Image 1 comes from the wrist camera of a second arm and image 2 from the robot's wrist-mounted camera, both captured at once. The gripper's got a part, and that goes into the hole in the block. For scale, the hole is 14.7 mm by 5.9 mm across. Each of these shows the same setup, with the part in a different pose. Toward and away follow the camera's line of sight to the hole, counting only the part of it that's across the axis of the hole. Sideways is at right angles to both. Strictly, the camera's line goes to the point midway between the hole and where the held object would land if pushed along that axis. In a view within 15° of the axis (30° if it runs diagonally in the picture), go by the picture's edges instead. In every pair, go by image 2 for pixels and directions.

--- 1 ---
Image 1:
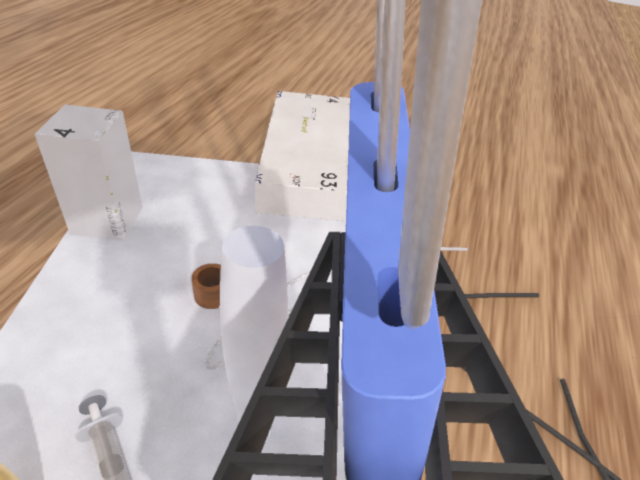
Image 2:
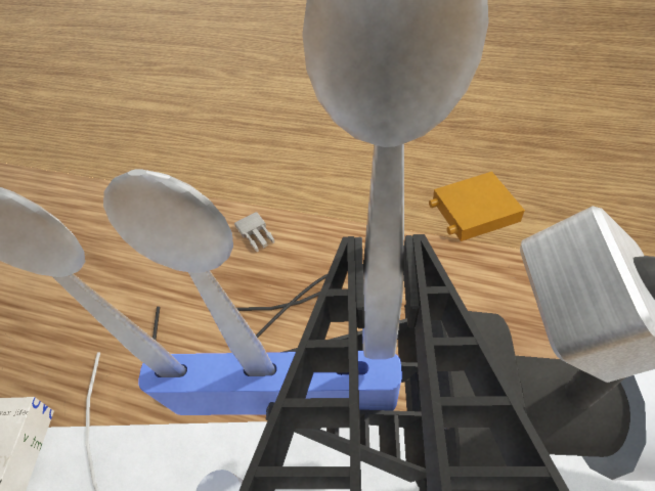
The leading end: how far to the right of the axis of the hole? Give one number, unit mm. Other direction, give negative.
11.6
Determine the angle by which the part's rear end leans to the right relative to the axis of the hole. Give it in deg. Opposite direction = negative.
0
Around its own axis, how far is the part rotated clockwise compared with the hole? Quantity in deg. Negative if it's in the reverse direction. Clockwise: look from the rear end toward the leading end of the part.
0
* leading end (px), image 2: (379, 356)
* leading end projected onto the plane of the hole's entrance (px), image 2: (378, 364)

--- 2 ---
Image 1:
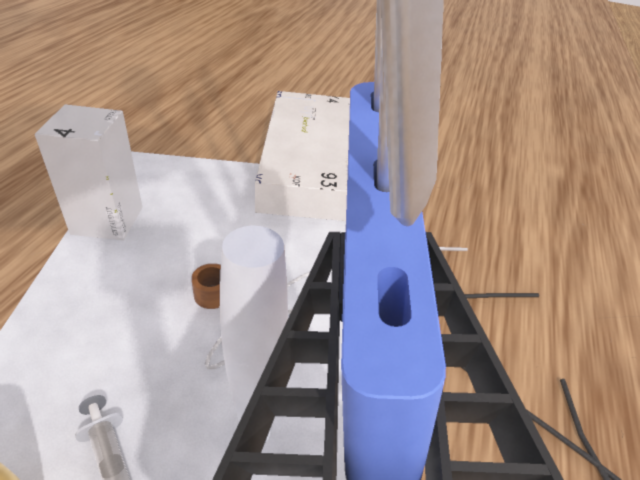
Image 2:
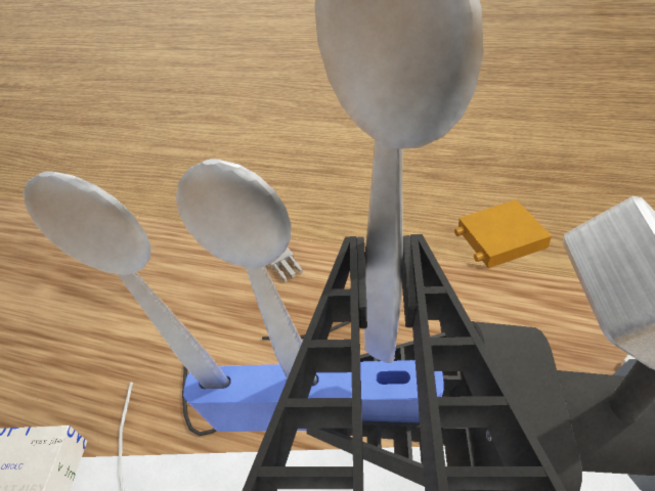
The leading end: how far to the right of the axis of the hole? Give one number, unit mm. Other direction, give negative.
-5.3
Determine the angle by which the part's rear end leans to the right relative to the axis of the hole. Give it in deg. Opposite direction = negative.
2
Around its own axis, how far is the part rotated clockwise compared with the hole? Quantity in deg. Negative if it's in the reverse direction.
29
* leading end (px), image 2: (379, 356)
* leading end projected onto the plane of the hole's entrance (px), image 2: (380, 371)

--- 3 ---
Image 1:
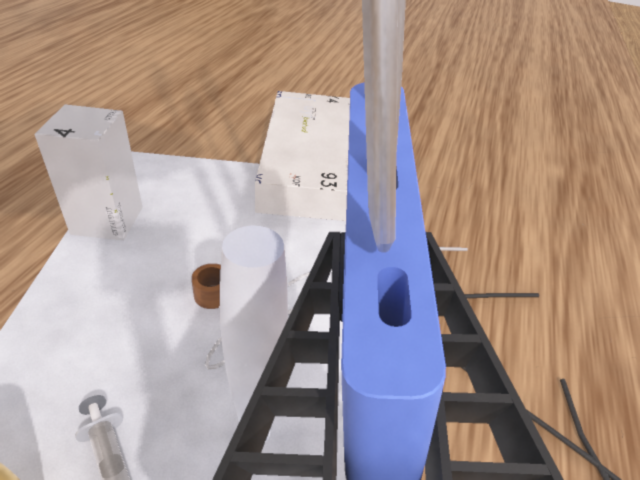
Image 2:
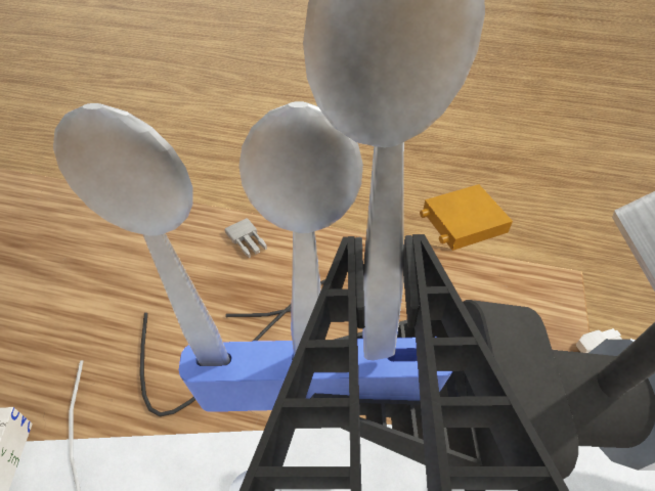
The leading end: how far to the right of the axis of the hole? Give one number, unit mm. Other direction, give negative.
-9.1
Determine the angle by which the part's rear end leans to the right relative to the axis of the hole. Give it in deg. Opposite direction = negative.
-4
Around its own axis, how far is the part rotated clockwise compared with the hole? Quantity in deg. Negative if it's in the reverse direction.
-7
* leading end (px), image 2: (379, 356)
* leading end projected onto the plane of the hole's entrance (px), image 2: (378, 360)

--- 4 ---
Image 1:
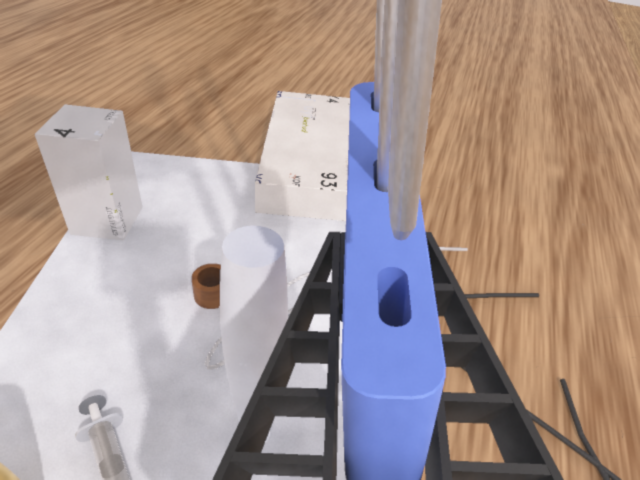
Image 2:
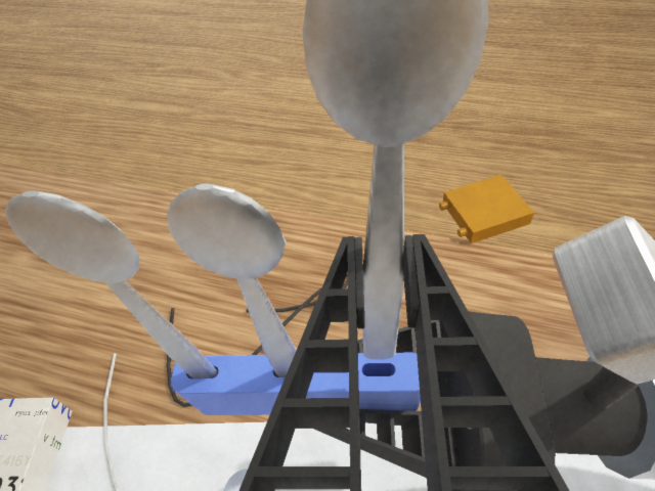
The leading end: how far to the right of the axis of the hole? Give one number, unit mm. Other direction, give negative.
0.0
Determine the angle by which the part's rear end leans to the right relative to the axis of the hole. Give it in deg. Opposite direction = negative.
0
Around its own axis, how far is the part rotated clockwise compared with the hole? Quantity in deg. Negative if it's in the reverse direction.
0
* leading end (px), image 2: (379, 356)
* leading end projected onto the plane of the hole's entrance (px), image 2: (378, 369)

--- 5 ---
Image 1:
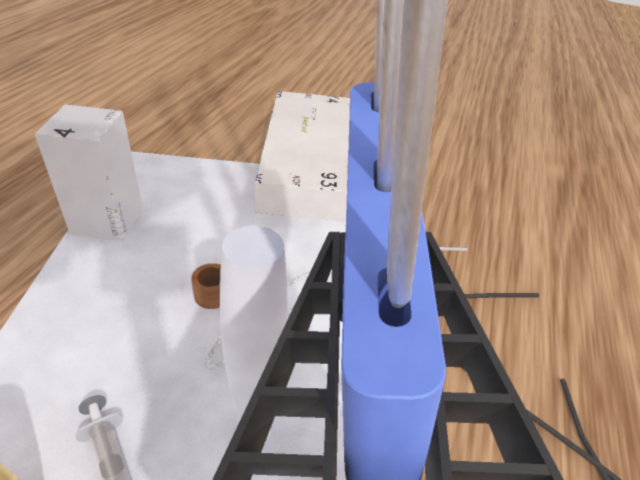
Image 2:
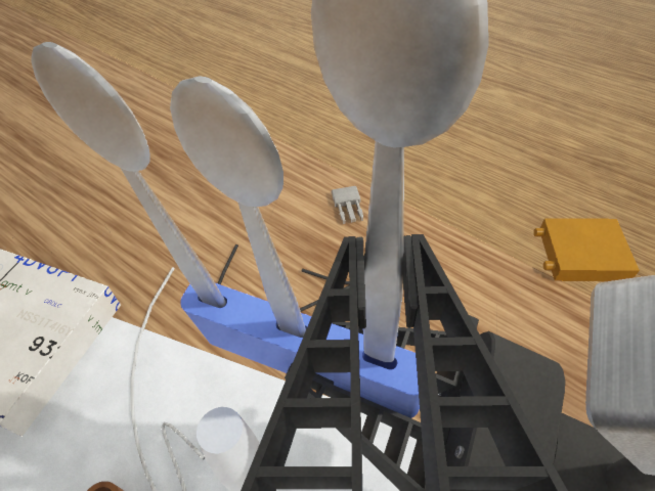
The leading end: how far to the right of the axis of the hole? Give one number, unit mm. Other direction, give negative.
-0.4
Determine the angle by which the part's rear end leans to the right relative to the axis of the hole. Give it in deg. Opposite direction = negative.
0
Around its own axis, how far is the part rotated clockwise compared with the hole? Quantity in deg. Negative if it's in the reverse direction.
0
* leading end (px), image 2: (378, 356)
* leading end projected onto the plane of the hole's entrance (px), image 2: (378, 357)

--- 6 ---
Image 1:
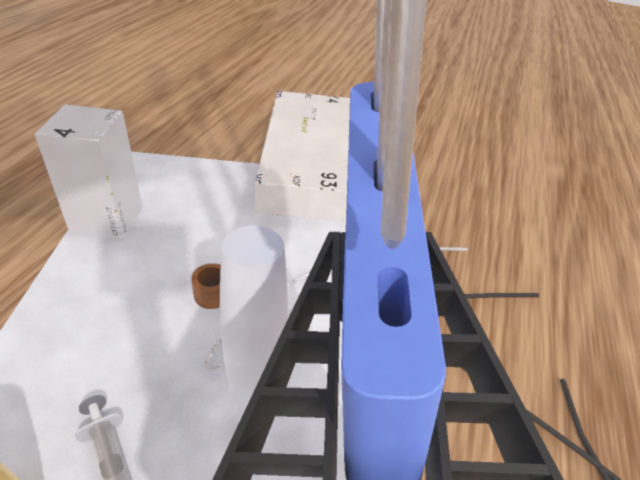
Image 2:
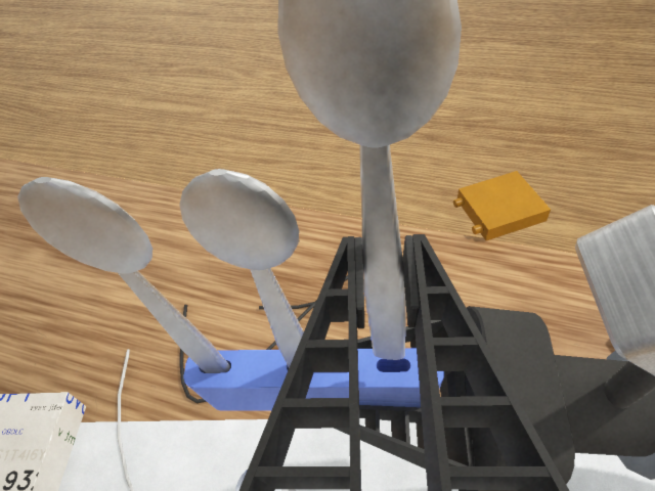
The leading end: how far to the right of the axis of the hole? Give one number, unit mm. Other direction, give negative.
-1.8
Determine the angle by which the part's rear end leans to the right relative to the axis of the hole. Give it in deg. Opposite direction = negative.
-2
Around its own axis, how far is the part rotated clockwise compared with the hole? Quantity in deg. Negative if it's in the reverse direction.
6
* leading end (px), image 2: (389, 356)
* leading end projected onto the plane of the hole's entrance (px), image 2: (388, 367)
